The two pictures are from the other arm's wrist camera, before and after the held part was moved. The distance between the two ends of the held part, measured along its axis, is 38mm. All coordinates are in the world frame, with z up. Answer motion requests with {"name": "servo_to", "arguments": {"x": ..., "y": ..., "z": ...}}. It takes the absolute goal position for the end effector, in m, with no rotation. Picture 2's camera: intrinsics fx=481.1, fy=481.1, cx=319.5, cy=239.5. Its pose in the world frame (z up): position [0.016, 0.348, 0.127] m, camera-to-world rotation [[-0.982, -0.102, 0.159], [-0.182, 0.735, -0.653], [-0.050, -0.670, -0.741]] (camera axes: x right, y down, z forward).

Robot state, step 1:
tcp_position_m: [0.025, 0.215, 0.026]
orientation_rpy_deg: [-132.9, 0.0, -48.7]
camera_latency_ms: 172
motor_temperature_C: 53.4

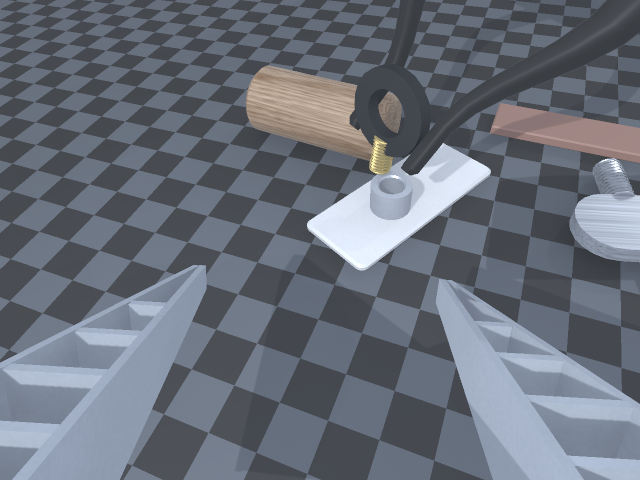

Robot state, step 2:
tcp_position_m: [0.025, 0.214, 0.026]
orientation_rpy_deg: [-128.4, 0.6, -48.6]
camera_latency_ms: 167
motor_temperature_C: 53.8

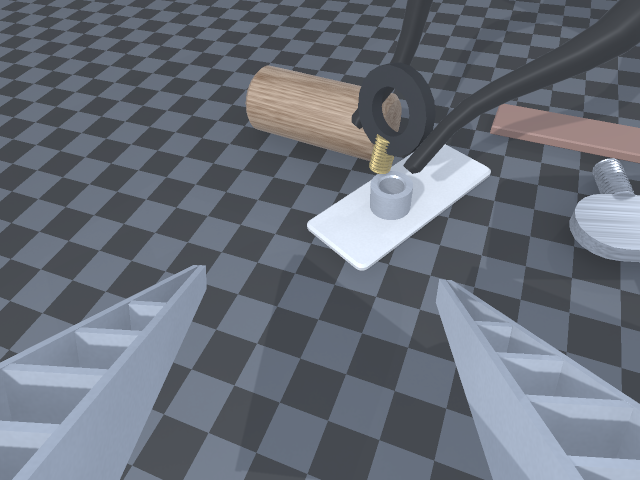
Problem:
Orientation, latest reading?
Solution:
[-128.4, 0.6, -48.6]
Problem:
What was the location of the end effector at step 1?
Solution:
[0.025, 0.215, 0.026]
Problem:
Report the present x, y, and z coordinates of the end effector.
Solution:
[0.025, 0.214, 0.026]
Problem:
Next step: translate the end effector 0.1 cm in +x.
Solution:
{"name": "servo_to", "arguments": {"x": 0.026, "y": 0.214, "z": 0.026}}
